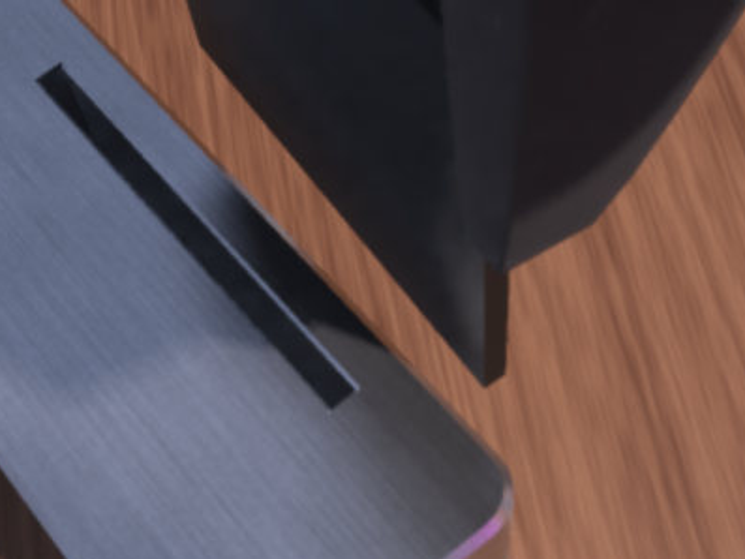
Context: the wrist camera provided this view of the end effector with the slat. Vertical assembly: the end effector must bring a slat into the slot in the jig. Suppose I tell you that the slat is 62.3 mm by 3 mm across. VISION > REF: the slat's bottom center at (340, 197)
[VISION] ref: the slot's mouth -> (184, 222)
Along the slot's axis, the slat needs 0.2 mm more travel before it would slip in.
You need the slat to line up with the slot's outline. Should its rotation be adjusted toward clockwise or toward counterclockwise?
It should be adjusted toward counterclockwise.
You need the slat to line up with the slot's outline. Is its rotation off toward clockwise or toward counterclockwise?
It's off toward clockwise.
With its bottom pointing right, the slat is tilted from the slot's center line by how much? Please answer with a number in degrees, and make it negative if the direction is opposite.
0
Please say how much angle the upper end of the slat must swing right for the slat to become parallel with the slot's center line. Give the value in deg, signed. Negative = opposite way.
0
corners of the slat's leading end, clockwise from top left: (199, 46), (218, 34), (505, 375), (484, 389)
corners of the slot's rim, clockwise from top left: (38, 80), (61, 65), (355, 387), (330, 407)
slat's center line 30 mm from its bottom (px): (309, 24)
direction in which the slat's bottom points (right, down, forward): [0.13, 0.40, 0.91]
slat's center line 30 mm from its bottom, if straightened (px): (309, 24)
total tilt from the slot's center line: 0 deg
